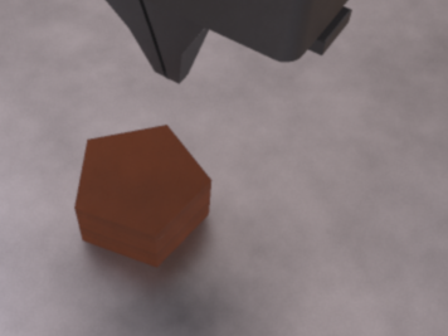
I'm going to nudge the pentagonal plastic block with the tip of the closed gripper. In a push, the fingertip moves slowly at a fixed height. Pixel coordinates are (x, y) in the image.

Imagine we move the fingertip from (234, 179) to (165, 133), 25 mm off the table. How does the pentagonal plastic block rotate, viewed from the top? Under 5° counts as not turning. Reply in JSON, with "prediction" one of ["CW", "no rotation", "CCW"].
{"prediction": "CCW"}
